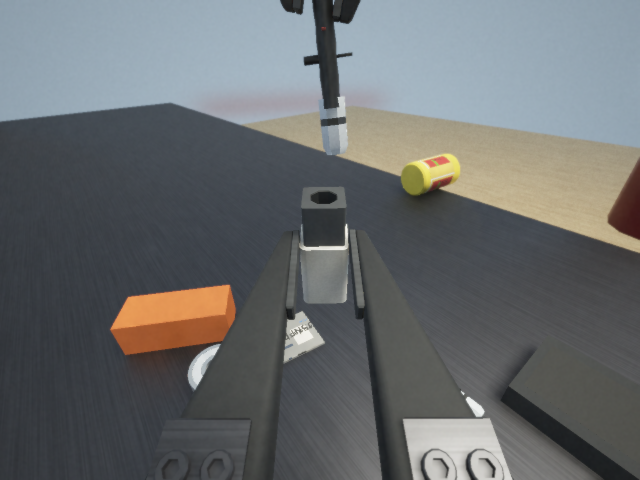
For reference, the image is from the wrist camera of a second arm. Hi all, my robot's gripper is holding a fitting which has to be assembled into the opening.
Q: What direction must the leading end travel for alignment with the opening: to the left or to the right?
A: left

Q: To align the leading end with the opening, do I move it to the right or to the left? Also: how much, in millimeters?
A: 4.4 mm left

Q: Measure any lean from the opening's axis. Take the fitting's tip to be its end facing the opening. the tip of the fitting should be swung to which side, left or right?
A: left

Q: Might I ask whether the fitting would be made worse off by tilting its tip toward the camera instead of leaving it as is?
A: Yes

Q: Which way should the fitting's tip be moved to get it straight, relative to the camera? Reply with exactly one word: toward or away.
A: away

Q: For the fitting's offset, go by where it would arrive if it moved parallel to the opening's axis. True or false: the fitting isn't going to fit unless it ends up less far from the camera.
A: True

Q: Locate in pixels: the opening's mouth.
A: [323, 197]

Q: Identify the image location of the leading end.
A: [336, 153]

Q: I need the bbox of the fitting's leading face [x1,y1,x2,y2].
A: [327, 151, 345, 155]

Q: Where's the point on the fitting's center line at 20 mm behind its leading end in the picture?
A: [330, 90]

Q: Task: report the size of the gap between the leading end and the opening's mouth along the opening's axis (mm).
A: 10.2

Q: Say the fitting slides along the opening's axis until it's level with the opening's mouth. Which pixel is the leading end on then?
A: [335, 180]
